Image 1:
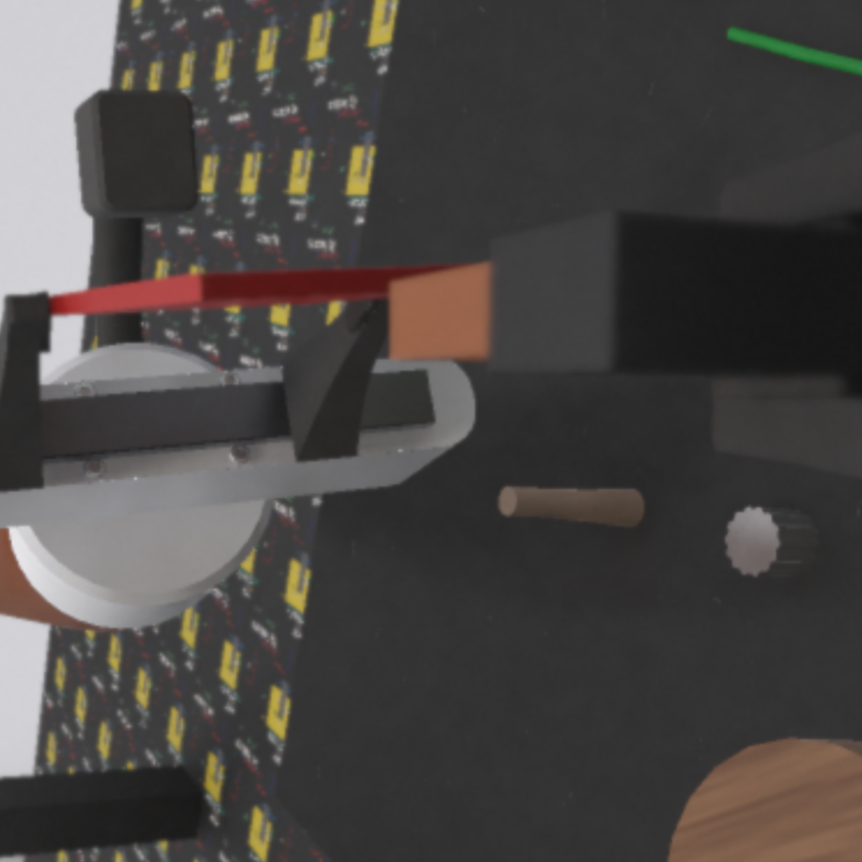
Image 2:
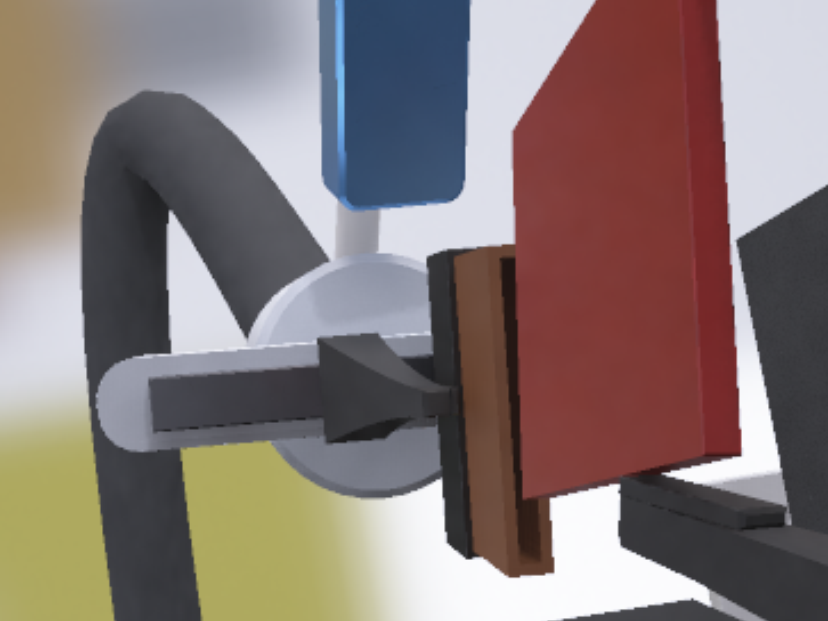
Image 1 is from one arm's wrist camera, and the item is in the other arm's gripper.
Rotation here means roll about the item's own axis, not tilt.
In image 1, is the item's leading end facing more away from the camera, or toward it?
Toward

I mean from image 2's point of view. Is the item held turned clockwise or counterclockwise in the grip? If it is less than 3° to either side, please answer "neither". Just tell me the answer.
neither

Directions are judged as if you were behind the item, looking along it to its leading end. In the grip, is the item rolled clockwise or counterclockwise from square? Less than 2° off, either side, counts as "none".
none
